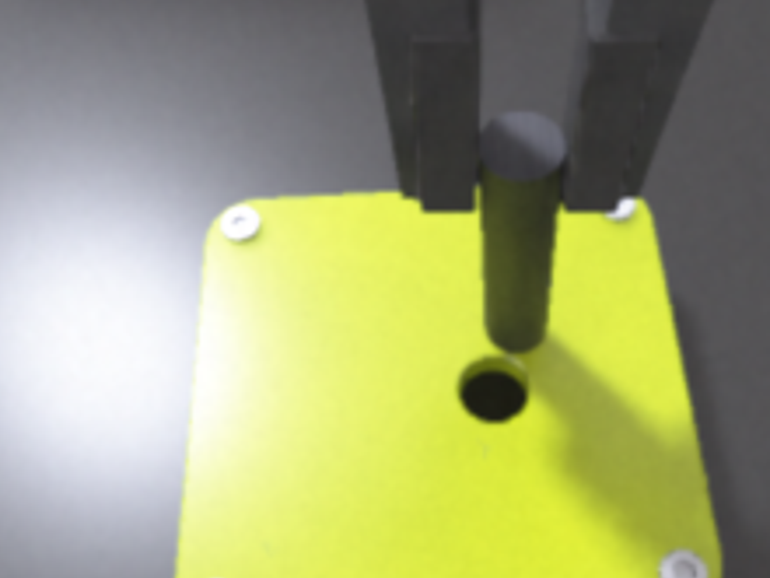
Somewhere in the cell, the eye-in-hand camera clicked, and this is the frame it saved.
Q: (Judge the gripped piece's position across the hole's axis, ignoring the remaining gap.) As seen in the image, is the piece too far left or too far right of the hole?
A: Too far right
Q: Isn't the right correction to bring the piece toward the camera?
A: Yes
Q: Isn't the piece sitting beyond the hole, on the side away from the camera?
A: Yes
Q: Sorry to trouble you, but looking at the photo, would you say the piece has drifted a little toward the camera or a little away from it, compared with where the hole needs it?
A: away
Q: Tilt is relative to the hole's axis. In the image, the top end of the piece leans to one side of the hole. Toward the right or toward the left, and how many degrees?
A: Toward the left, 2°
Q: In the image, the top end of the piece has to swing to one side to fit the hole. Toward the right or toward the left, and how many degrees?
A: Toward the right, 2°
